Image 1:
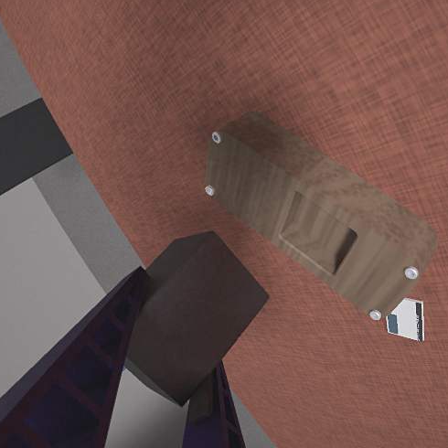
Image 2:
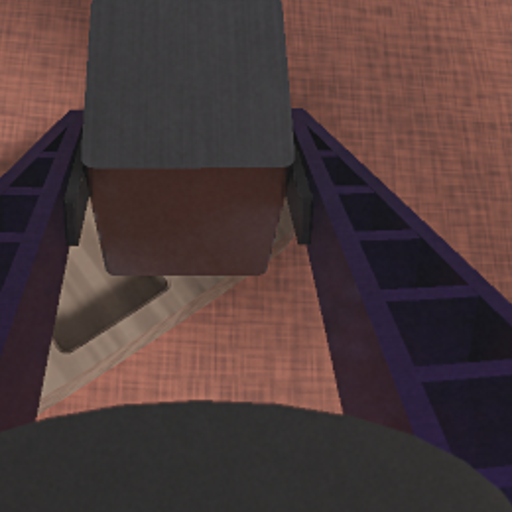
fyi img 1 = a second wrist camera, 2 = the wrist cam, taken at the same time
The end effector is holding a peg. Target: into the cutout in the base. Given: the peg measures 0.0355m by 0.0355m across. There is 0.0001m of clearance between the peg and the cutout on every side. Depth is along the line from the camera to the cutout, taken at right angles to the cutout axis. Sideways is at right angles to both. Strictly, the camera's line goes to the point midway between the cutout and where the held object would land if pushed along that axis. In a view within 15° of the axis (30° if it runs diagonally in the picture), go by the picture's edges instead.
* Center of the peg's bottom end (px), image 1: (219, 267)
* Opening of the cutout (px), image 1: (314, 236)
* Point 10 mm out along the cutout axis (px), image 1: (303, 247)
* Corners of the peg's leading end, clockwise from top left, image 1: (172, 239), (213, 230), (271, 298), (223, 297)
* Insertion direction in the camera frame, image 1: [0.68, -0.49, 0.55]
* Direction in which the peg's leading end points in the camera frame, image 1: [0.61, -0.61, 0.51]
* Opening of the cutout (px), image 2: (81, 267)
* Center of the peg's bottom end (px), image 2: (186, 202)
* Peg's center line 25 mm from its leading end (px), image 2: (186, 151)
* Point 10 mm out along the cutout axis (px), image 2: (83, 255)
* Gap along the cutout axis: 54 mm
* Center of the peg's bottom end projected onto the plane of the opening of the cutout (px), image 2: (156, 275)
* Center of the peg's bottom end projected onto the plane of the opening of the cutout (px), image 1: (295, 199)
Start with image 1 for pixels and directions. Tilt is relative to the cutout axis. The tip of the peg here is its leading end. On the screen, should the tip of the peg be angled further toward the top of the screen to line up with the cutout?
No
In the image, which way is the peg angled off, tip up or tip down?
Tip up
